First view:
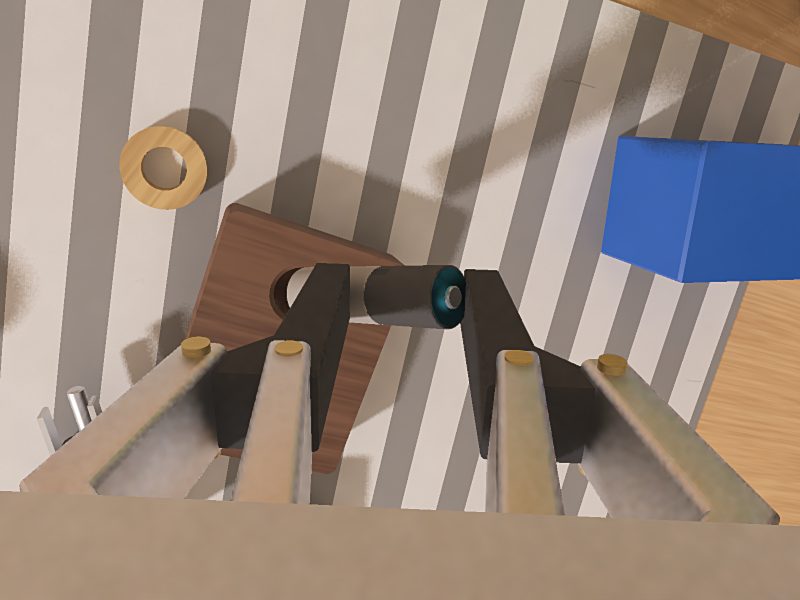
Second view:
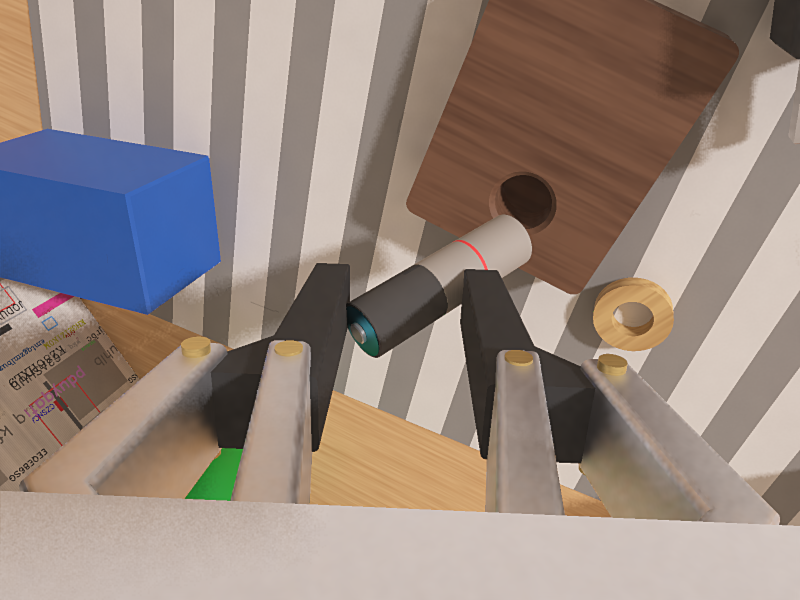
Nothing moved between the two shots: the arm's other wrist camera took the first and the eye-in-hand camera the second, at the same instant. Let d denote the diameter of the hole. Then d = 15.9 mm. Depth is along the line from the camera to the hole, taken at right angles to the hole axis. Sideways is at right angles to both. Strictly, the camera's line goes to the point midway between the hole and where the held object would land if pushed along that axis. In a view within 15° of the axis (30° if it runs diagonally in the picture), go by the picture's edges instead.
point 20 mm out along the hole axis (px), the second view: x=508, y=231
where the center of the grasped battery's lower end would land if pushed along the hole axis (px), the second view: x=521, y=219
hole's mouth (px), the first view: x=301, y=294
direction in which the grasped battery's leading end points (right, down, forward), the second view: [0.77, -0.46, 0.45]
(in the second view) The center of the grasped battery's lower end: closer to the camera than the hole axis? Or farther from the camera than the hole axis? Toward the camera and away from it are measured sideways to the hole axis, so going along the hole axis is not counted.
farther
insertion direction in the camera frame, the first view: [-0.28, -0.29, 0.92]
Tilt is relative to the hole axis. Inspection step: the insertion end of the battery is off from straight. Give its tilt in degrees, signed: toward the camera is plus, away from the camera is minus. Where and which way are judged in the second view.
22.0°
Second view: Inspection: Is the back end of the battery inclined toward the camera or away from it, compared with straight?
The back end is inclined 22.0° away from the camera.
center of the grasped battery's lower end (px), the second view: x=511, y=239
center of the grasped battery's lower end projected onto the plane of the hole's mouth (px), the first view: x=300, y=280
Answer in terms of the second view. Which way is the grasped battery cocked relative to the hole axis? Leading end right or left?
right
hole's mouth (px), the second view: x=522, y=204
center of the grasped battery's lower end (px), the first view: x=307, y=293
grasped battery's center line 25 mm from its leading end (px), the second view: x=442, y=281
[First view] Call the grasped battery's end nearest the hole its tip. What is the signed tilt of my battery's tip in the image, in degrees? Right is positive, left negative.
-33.2°
